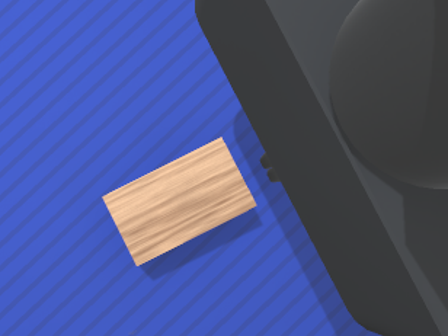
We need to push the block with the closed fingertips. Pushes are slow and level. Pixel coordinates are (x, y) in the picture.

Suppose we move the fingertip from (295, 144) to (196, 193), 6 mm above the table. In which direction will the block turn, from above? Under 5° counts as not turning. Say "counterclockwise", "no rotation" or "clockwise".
no rotation
